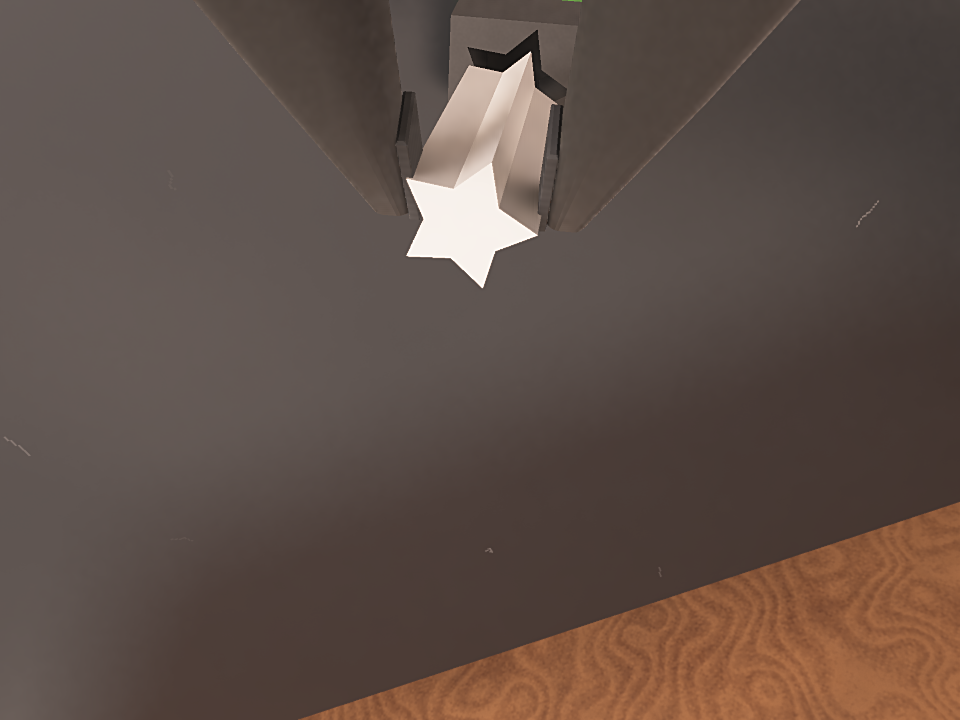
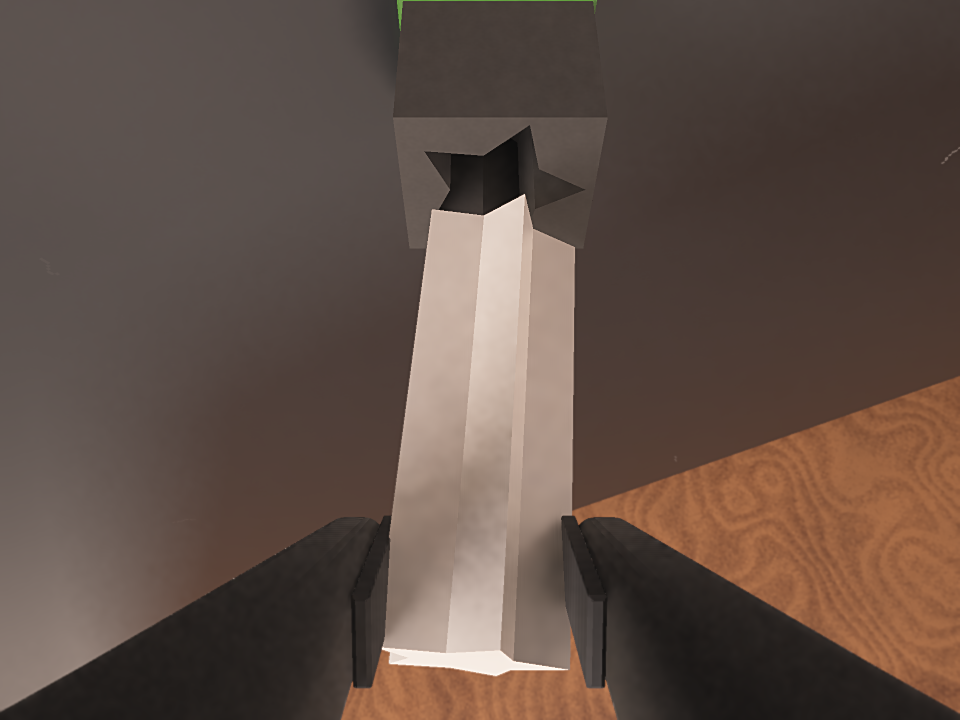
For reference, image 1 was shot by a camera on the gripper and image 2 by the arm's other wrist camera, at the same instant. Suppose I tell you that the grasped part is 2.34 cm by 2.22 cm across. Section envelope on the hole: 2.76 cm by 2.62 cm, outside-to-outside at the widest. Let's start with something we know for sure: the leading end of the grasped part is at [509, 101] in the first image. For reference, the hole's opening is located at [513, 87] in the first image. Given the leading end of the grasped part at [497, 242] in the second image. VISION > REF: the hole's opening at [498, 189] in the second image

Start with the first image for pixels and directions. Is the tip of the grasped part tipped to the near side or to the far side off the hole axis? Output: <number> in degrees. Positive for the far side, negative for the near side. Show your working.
Tip at [509, 101]
50 mm back along its center line: [475, 195]
If it were straight, that would be at [495, 189]
The difference has a component of 9.1 px to the far side
At about 5.24 px/mm, that's 9.1 / 5.24 = 1.7 mm
Its back end leans asin(1.7 / 50) = 2° that way, so its tip points to the near side
Final answer: -2
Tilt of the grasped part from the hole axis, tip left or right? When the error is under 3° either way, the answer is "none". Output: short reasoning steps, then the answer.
Tip at [509, 101]
50 mm back along its center line: [475, 195]
If it were straight, that would be at [495, 189]
The difference has a component of 19.1 px left
At about 5.6 px/mm, that's 19.1 / 5.6 = 3.4 mm
Its back end leans asin(3.4 / 50) = 4° that way, so its tip points right
Final answer: Right
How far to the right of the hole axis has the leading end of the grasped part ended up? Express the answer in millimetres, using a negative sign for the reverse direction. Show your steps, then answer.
Tip at [509, 101], hole at [513, 87]
Gap along the axis ≈ 11.3 mm
Pushed straight in, it lands at [512, 87]
Its miss has a component of 1.3 px left
Scale that way ≈ 4.1 px/mm
Offset = 1.3 / 4.1 = 0.3 mm
Final answer: -0.3
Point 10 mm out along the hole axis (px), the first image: [511, 100]
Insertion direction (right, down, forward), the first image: [0.08, -0.59, 0.80]
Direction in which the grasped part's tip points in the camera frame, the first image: [0.15, -0.60, 0.78]
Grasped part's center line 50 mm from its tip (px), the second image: [473, 559]
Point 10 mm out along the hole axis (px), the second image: [498, 236]
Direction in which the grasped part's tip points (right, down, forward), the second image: [0.07, -0.87, 0.48]
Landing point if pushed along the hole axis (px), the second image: [496, 189]
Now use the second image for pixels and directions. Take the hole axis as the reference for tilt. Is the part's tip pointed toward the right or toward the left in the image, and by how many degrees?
Toward the right, 4°
